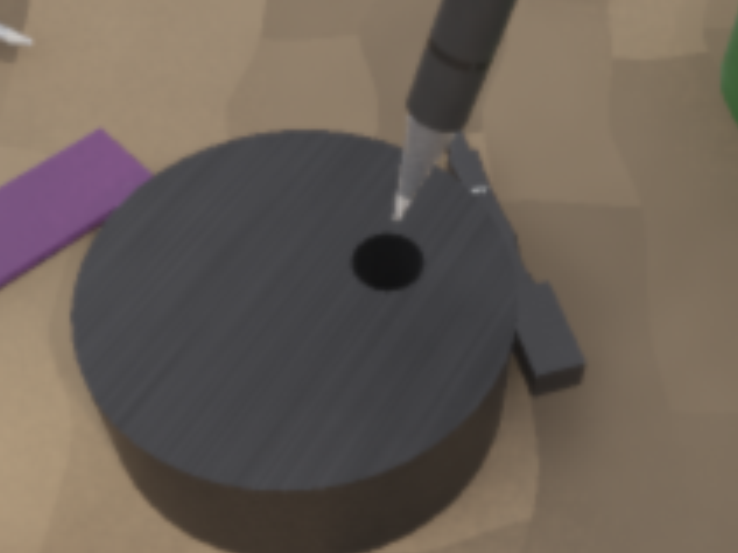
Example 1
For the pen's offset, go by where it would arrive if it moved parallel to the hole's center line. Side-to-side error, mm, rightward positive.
1.4 mm
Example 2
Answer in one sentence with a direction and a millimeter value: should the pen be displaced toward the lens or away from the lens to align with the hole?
It should be displaced 1.8 mm toward the lens.
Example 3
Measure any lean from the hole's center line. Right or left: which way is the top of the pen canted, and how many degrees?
Right, 15 degrees
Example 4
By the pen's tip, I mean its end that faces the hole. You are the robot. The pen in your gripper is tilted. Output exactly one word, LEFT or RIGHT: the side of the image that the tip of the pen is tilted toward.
LEFT
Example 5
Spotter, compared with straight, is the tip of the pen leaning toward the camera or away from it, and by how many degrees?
Toward the camera, 6°
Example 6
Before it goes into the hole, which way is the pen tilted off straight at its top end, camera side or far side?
Far side
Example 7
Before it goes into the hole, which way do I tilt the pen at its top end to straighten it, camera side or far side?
Camera side
